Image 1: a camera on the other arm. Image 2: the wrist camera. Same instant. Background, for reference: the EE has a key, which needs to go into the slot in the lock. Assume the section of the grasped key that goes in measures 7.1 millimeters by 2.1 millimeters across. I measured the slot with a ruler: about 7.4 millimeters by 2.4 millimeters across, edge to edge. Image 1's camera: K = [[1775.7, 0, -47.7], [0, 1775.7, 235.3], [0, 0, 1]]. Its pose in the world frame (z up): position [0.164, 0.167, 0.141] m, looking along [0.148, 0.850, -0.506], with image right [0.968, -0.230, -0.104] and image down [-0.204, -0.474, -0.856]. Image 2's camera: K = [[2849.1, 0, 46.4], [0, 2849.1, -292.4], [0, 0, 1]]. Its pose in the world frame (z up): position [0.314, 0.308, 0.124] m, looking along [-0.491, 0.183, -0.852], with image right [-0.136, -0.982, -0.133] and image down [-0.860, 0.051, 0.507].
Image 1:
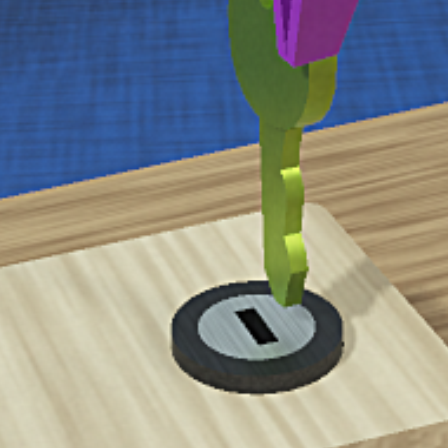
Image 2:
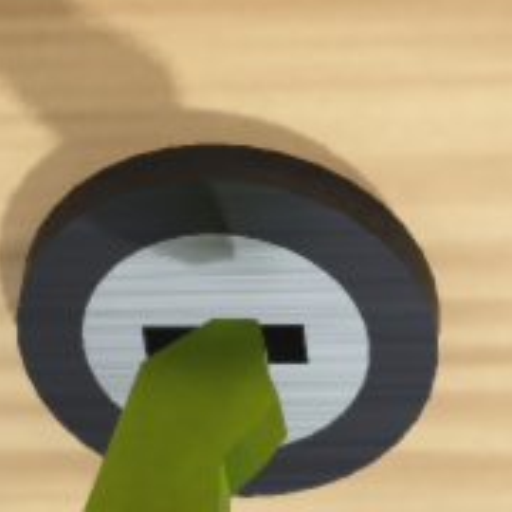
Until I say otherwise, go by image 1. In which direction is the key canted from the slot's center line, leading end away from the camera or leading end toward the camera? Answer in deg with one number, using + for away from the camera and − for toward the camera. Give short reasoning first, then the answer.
If it were straight, the key would be seen about 57° from end-on
It's seen about 66° from end-on
Its rear end leans 66 - 57 = 9° away from the camera, so its leading end points toward the camera
Answer: -9
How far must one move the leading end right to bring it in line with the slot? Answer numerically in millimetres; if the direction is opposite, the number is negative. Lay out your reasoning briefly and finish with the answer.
Leading end at (288, 302), slot at (256, 326)
Gap along the axis ≈ 3.2 mm
Pushed straight in, it lands at (288, 326)
Its miss has a component of 31.9 px right
Scale that way ≈ 9.02 px/mm
Offset = 31.9 / 9.02 = 3.5 mm
Answer: -3.5
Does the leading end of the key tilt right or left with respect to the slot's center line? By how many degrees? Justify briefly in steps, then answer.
Leading end at (288, 302)
20 mm back along its center line: (283, 132)
If it were straight, that would be at (286, 144)
The difference has a component of 3.1 px left
At about 9.54 px/mm, that's 3.1 / 9.54 = 0.3 mm
Its rear end leans asin(0.3 / 20) = 1° that way, so its leading end points right
Answer: right, 1°
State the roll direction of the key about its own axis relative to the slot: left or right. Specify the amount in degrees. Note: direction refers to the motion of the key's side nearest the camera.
right, 5°
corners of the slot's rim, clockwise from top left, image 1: (234, 311), (254, 307), (279, 341), (258, 346)
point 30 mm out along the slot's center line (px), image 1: (251, 87)
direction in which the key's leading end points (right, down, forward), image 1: [0.10, 0.93, 0.36]
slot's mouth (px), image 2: (225, 344)
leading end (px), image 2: (239, 337)
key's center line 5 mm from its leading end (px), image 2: (212, 414)
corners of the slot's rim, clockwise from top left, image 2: (141, 324), (303, 323), (308, 363), (147, 365)
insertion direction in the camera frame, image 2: [0.13, -0.51, 0.85]
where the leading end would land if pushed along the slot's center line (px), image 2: (245, 288)
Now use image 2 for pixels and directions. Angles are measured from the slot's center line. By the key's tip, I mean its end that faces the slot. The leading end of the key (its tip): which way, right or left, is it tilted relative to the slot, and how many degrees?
Right, 9°
